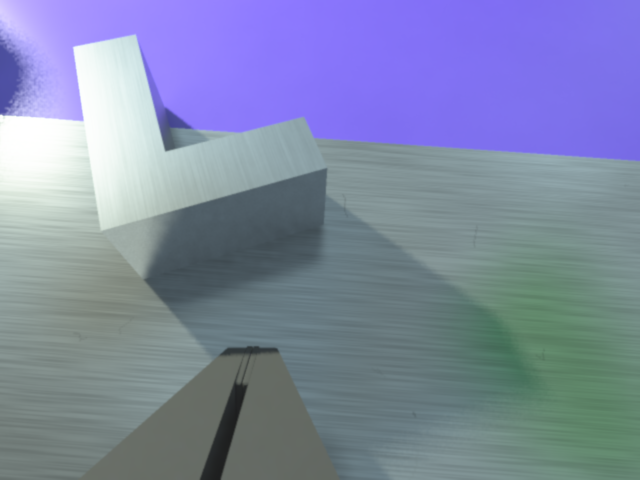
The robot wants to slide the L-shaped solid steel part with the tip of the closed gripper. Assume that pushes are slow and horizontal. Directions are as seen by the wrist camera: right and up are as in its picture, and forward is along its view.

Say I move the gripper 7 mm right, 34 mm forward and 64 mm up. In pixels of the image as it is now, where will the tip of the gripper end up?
(285, 176)

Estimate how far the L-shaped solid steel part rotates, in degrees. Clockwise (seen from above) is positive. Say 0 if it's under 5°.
-31

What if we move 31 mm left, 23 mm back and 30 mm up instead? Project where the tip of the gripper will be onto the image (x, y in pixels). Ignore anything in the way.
(116, 278)

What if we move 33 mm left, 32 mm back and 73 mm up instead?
(88, 95)
